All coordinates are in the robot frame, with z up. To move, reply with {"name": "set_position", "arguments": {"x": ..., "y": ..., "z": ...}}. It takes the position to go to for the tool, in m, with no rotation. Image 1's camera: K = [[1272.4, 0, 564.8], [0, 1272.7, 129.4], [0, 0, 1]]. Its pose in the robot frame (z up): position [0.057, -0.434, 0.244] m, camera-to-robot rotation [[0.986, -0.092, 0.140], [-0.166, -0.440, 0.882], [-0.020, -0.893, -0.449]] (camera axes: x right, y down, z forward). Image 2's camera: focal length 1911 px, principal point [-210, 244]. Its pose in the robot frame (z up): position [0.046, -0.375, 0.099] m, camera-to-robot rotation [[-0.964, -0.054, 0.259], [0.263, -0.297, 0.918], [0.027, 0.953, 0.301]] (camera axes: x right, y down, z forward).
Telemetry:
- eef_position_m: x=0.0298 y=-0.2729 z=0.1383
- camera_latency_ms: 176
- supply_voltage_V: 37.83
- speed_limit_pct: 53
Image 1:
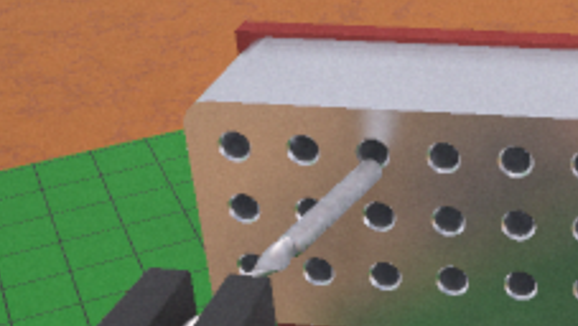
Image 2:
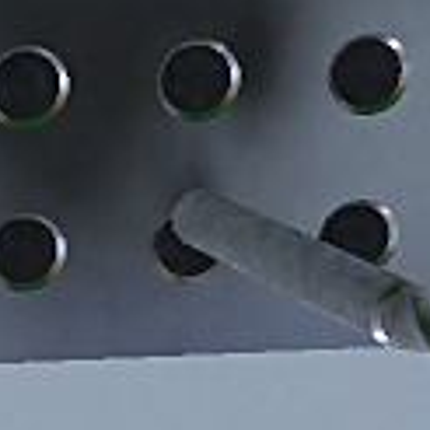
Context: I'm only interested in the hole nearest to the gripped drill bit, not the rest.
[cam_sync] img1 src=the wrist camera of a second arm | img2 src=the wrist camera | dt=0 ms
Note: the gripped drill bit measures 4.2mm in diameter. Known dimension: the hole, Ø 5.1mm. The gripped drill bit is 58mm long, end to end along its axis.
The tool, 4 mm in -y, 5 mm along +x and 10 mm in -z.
{"name": "set_position", "arguments": {"x": 0.0348, "y": -0.2769, "z": 0.1283}}

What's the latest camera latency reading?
176 ms

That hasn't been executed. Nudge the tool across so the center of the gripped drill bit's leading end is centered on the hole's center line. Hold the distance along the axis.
{"name": "set_position", "arguments": {"x": 0.0298, "y": -0.2729, "z": 0.1408}}
